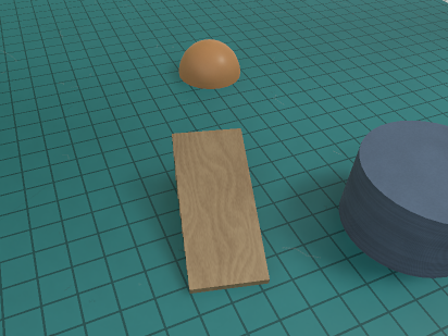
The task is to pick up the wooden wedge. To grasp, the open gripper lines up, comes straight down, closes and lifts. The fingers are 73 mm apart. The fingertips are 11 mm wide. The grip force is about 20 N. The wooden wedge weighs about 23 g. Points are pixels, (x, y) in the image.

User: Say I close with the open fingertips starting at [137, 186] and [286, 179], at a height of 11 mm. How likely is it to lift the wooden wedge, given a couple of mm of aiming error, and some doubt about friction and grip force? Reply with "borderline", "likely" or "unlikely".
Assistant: likely
